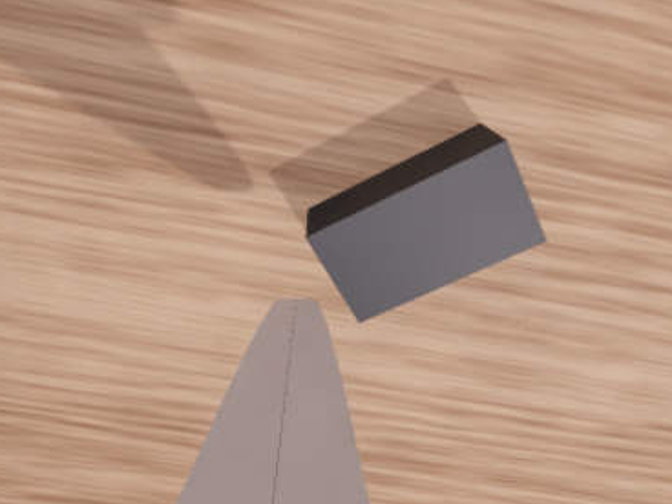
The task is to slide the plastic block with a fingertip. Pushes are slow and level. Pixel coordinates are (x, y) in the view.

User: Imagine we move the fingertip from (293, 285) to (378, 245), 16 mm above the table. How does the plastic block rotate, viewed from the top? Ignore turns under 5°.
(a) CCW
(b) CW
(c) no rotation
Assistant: c
